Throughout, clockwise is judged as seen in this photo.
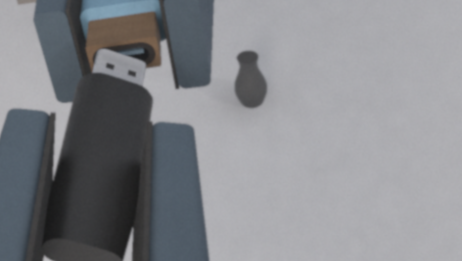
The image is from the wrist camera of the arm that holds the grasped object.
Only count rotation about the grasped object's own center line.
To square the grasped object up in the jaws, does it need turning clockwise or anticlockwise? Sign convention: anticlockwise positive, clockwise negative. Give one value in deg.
13.5
